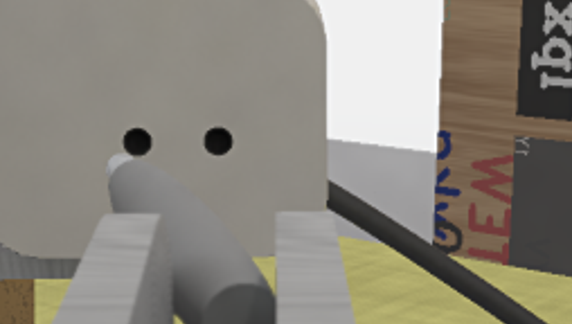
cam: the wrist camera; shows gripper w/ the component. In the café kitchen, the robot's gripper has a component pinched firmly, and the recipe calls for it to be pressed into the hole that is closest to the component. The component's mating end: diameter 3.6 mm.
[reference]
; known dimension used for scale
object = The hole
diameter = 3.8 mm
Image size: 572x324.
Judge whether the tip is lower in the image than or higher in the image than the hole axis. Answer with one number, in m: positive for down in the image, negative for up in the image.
-0.001
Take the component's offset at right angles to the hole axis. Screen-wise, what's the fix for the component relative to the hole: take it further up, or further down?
Take it further down on the screen.
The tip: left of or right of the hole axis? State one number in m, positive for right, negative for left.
0.000
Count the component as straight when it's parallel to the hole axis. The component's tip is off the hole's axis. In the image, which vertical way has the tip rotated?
Down
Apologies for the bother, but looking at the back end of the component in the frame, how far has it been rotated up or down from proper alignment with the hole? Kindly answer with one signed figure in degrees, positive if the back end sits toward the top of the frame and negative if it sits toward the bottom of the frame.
+5°
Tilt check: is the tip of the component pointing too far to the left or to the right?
left
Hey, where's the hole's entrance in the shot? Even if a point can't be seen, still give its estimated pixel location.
[137, 142]
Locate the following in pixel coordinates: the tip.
[121, 168]
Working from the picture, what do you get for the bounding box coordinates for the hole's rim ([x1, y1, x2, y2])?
[122, 127, 152, 156]
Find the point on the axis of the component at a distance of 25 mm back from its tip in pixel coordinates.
[152, 208]
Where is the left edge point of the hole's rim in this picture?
[122, 142]
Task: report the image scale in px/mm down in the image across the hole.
7.6
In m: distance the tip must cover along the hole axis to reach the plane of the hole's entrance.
Hard to tell from nearly end-on: probably 0.015 to 0.034 m. A side view would settle it.
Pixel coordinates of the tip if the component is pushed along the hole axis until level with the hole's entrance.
[137, 131]
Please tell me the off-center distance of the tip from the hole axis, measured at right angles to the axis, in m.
0.001
